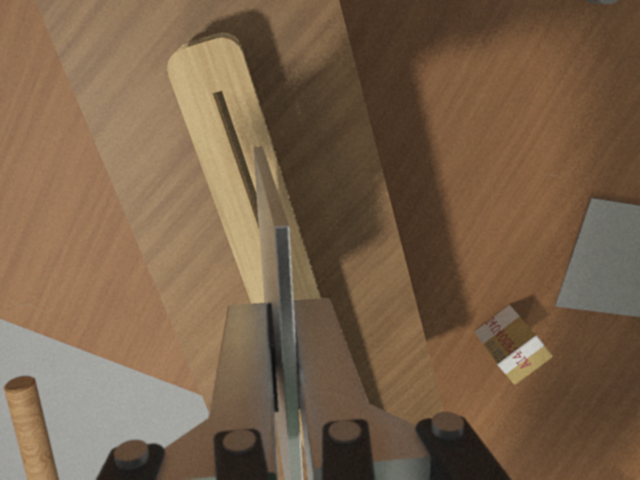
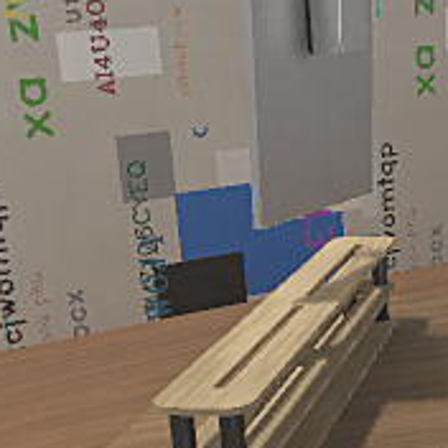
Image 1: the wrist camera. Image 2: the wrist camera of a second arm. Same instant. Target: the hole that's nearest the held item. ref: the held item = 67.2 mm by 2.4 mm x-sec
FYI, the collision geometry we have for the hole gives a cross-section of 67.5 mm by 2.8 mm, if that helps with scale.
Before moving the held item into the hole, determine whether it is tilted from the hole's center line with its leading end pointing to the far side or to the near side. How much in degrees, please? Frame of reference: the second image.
0 degrees

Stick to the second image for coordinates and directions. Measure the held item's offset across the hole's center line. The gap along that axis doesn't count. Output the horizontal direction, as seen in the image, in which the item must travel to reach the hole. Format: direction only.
right

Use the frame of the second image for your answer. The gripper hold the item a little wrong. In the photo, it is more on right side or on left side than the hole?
Left side

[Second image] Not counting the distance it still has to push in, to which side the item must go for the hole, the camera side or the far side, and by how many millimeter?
To the far side, 12.0 mm.

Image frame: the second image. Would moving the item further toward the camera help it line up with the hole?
No

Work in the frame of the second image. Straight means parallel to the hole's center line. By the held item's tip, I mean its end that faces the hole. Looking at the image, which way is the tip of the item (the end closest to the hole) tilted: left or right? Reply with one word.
left

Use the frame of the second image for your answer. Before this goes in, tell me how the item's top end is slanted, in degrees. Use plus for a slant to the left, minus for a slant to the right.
-2°

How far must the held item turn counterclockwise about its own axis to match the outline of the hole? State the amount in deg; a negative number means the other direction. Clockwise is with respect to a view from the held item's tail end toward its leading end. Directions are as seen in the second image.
14
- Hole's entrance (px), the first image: [255, 203]
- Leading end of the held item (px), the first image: [266, 267]
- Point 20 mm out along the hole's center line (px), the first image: [257, 225]
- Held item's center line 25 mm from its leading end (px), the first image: [273, 305]
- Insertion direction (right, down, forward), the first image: [-0.12, -0.35, 0.93]
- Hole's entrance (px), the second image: [337, 267]
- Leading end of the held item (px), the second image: [318, 209]
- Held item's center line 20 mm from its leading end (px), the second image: [316, 133]
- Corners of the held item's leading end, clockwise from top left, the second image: [254, 229], [365, 192], [372, 192], [262, 229]
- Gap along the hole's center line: 18.7 mm
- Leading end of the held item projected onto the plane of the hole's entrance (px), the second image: [322, 277]
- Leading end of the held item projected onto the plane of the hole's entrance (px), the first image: [263, 243]

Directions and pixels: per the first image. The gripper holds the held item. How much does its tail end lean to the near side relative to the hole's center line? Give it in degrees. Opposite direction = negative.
1

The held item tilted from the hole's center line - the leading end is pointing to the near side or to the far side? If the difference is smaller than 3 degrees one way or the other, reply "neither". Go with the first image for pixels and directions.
neither
